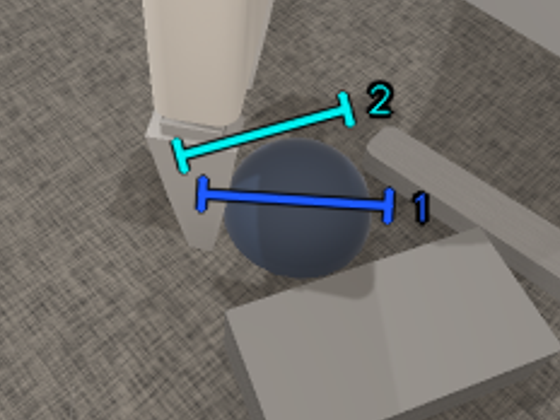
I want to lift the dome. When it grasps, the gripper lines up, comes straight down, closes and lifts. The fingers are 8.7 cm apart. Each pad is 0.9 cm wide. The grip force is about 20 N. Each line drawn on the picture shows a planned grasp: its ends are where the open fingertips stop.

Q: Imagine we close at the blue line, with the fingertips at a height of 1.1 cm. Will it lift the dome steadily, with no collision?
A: Yes.
